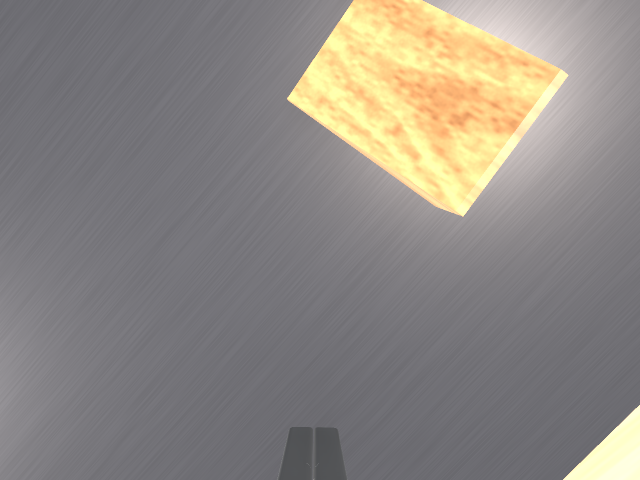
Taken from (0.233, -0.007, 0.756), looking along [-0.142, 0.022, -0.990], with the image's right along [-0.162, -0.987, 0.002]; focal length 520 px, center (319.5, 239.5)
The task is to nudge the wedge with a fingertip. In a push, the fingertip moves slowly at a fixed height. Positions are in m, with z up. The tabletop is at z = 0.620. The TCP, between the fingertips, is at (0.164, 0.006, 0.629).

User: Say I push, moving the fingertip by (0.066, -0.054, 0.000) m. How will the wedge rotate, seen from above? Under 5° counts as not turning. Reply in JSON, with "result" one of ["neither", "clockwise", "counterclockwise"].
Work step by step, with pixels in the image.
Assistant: The push goes from (313, 435) to (490, 148).
In the image, it goes mostly up.
The center of mass is at (431, 107).
The push's line passes right of the center of mass.
Pushing up, right of the center of mass, turns it counterclockwise.
Answer: {"result": "counterclockwise"}
